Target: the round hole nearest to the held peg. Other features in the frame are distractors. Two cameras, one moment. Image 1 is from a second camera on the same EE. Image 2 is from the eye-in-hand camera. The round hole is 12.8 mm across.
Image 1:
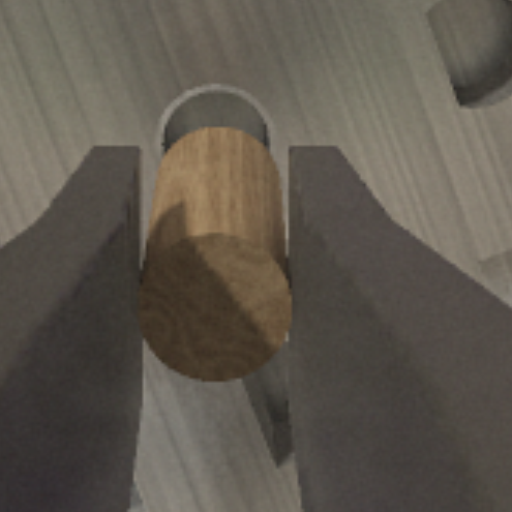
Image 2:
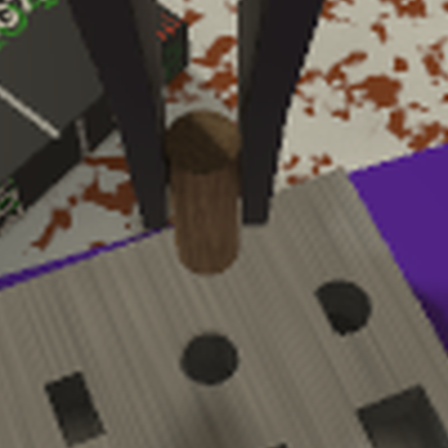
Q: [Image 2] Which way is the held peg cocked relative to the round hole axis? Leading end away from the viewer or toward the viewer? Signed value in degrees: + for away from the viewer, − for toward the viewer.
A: 3.6
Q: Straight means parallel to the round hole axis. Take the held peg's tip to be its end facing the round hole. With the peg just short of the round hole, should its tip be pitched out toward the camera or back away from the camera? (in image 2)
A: Out toward the camera
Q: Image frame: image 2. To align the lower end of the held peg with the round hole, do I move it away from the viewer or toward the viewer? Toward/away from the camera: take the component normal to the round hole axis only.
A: toward
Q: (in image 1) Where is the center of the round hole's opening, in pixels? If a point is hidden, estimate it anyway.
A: (215, 145)
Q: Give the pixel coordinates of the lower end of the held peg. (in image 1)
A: (218, 188)
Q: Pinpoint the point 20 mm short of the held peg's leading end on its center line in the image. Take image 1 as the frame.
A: (216, 244)
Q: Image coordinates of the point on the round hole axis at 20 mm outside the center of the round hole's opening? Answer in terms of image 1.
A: (216, 175)
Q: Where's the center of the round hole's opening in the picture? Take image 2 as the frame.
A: (210, 357)
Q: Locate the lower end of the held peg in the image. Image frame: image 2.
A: (207, 247)
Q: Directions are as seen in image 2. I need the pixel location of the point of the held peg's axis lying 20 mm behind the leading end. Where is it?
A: (205, 196)
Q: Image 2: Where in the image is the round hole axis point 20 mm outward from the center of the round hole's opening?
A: (209, 317)
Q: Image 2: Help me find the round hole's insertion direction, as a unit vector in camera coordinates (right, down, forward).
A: [0.00, 0.45, 0.89]
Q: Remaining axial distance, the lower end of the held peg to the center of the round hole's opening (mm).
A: 44.4 mm
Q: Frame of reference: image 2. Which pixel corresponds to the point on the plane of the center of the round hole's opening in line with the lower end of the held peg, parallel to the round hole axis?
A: (210, 344)
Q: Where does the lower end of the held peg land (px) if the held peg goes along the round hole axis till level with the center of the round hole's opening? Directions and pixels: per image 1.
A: (217, 119)
